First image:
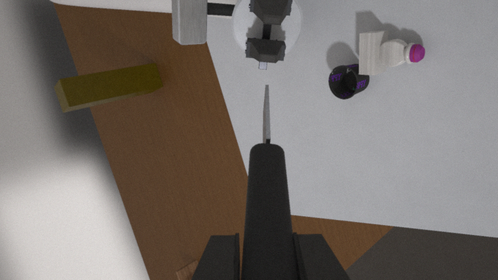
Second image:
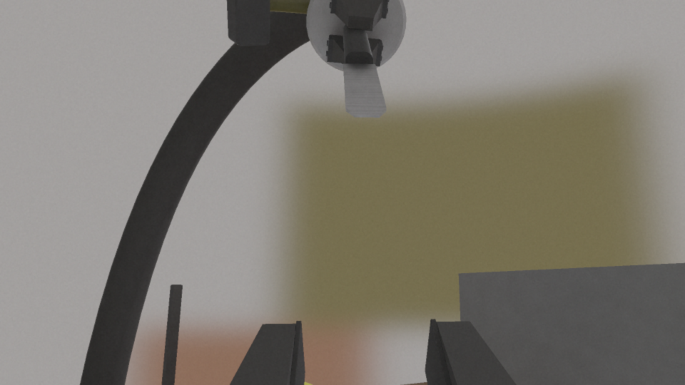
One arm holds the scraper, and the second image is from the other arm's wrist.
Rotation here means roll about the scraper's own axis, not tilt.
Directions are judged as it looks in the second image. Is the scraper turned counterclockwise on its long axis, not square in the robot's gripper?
Yes
